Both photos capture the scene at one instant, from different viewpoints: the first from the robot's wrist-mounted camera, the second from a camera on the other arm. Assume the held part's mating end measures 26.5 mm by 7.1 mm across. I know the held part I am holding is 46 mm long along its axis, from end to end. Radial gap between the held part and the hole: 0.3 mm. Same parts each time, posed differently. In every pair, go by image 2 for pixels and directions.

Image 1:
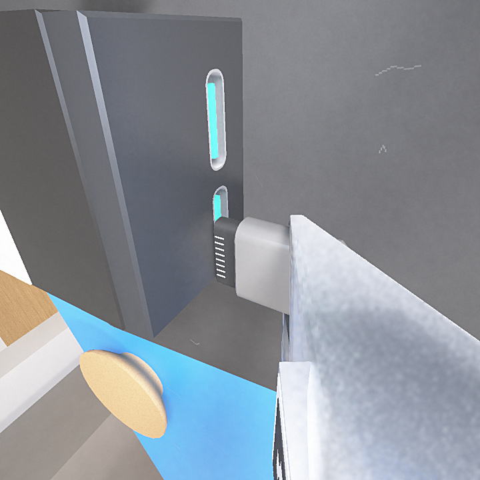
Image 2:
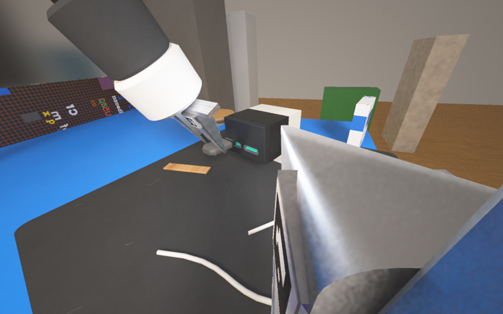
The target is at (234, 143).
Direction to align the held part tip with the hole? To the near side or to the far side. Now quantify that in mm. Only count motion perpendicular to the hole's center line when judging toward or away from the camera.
Near side, 5.7 mm

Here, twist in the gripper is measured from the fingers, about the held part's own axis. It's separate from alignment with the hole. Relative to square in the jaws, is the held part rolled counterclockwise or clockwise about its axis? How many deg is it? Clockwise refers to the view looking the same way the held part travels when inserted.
0 degrees

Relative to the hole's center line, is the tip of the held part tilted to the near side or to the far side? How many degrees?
0 degrees

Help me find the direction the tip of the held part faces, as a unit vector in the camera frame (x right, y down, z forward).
[0.66, -0.40, 0.63]

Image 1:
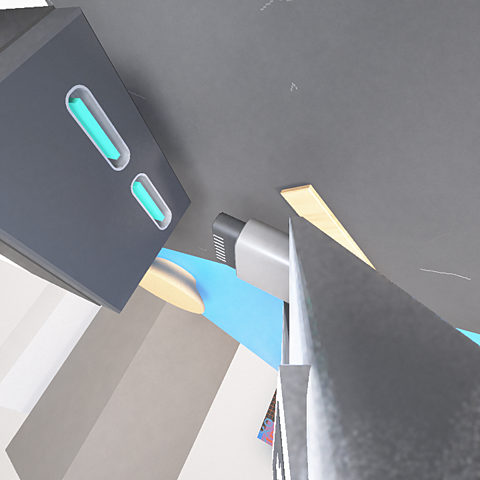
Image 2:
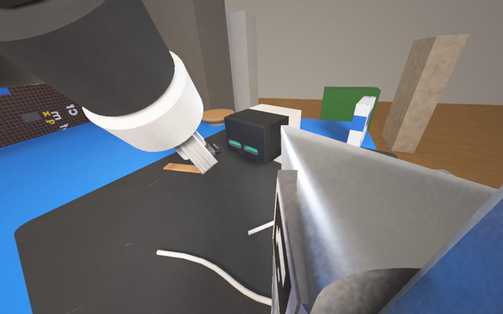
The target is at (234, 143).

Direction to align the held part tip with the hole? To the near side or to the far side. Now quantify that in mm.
Far side, 1.5 mm

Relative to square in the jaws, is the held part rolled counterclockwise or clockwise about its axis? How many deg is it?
Counterclockwise, 26 degrees

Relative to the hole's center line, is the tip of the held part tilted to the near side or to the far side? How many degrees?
Near side, 10 degrees

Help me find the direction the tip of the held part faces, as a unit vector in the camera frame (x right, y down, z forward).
[0.82, -0.27, 0.50]

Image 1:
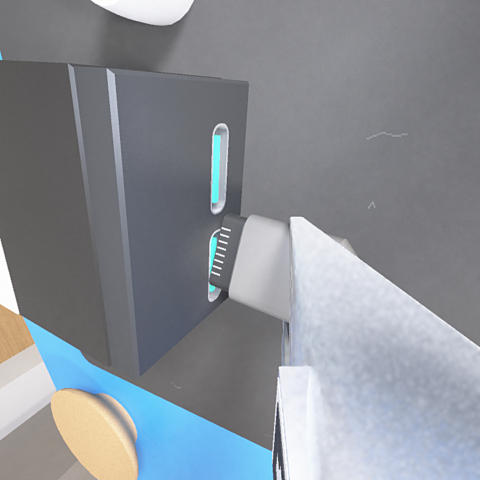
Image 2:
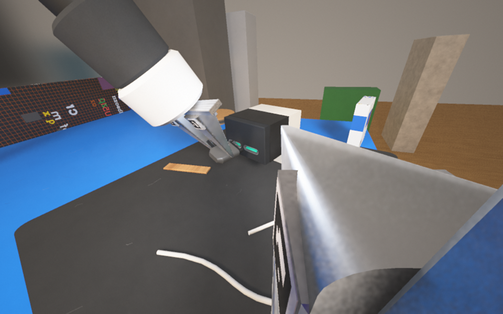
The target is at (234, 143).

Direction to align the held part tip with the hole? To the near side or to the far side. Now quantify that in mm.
Far side, 4.0 mm

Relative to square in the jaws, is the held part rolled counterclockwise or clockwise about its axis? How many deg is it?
Clockwise, 27 degrees

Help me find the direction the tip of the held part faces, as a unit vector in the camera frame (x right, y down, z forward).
[0.67, -0.38, 0.64]

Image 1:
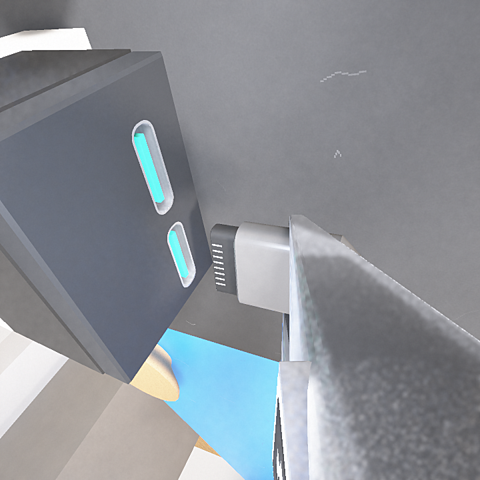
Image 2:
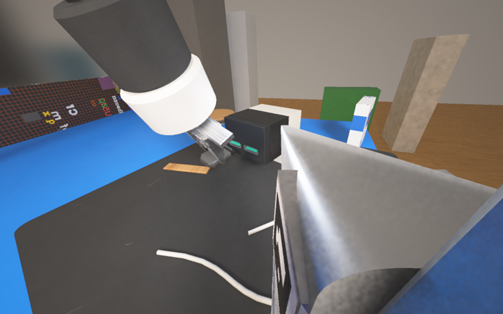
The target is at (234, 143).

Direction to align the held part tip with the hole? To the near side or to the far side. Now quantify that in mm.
Near side, 2.9 mm

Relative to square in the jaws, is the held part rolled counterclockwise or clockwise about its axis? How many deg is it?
0 degrees

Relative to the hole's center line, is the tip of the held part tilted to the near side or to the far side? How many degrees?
Near side, 1 degree

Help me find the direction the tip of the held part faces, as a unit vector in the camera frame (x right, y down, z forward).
[0.65, -0.46, 0.61]

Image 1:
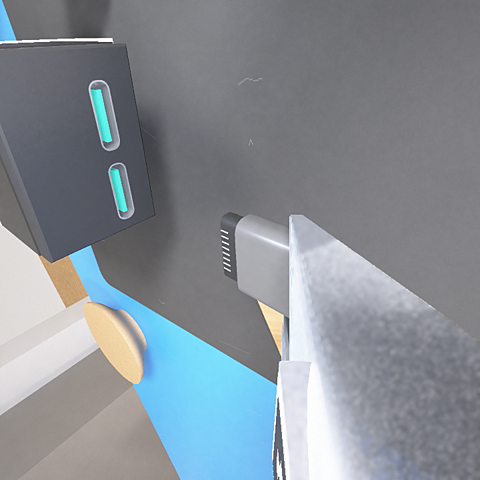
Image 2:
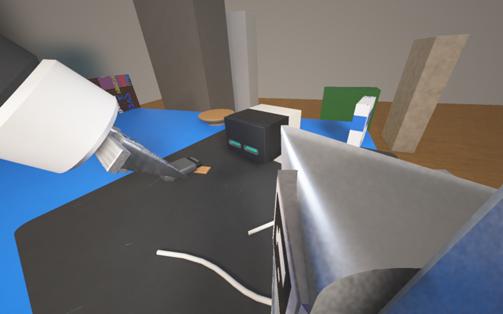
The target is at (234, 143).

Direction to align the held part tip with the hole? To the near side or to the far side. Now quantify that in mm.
Near side, 2.3 mm

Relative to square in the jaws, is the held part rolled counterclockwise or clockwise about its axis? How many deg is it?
0 degrees

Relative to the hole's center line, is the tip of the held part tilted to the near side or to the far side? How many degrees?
Far side, 4 degrees

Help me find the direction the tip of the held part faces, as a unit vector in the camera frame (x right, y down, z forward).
[0.63, -0.36, 0.69]

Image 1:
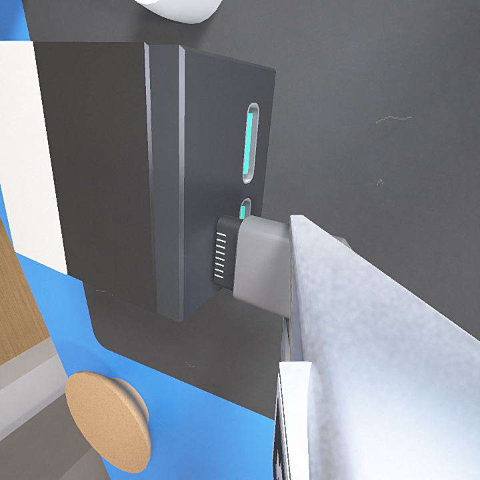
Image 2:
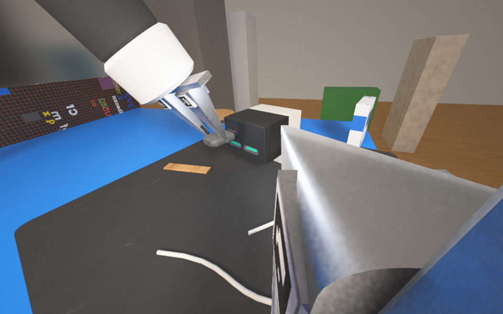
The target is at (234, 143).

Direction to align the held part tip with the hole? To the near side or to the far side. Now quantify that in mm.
Far side, 9.6 mm

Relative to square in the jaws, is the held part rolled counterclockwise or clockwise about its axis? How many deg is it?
Clockwise, 11 degrees

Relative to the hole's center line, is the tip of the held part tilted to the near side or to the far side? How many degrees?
0 degrees

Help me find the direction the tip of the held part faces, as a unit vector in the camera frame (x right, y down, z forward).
[0.66, -0.40, 0.63]
